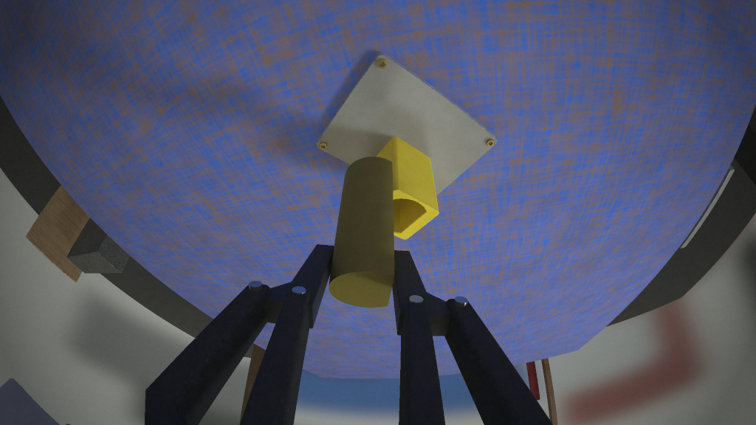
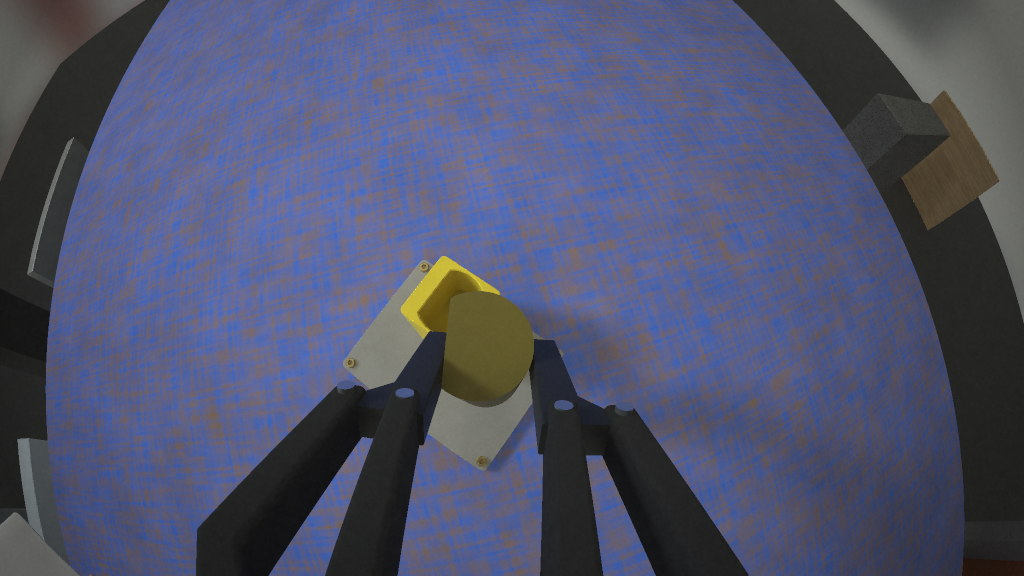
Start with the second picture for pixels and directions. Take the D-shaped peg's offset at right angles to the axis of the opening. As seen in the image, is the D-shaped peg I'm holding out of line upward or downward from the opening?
downward
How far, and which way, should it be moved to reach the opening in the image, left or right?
19 mm left
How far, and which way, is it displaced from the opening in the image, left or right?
19 mm right
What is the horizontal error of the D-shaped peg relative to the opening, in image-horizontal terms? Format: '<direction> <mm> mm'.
right 19 mm
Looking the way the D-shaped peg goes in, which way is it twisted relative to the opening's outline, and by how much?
Counterclockwise, 30°
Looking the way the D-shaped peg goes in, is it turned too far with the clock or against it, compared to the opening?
Against it
